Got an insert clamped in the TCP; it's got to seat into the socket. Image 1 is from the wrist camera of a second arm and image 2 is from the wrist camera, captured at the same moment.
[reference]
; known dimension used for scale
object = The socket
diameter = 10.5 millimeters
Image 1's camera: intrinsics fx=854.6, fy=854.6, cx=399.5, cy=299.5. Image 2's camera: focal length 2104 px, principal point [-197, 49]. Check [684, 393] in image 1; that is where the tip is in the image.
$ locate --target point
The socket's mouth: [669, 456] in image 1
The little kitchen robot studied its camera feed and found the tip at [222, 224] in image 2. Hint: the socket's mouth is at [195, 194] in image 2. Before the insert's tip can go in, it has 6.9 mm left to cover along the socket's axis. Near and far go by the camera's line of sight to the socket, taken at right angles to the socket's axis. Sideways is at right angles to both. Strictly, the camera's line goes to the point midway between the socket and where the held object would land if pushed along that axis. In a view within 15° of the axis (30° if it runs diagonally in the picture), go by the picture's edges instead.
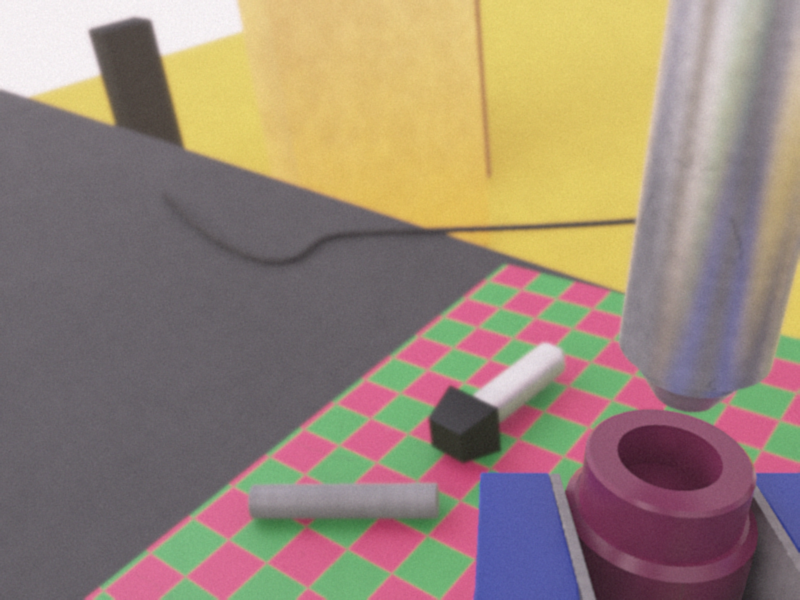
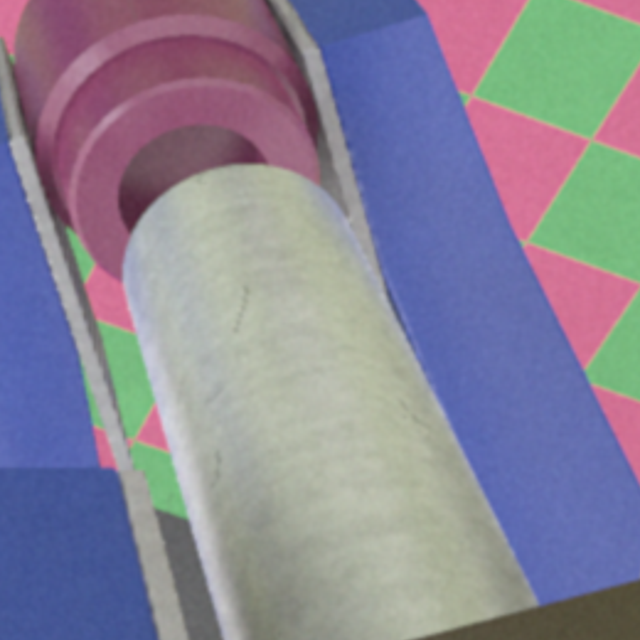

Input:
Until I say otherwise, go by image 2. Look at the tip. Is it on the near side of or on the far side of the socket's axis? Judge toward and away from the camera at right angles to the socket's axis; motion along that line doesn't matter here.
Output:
near side
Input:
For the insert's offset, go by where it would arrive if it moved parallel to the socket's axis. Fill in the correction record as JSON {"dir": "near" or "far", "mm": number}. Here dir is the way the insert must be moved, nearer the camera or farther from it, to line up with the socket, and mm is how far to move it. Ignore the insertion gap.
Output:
{"dir": "far", "mm": 1.2}
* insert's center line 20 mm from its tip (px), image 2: [290, 400]
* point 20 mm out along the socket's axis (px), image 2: [256, 356]
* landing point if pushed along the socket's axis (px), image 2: [202, 174]
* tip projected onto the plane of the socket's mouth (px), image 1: [673, 448]
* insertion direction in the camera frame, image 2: [-0.01, -0.41, 0.91]
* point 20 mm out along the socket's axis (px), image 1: [703, 284]
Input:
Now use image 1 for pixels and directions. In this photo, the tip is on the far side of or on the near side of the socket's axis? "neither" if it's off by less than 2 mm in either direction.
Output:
neither
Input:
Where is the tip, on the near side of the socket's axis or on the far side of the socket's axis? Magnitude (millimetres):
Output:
1.5 mm to the far side
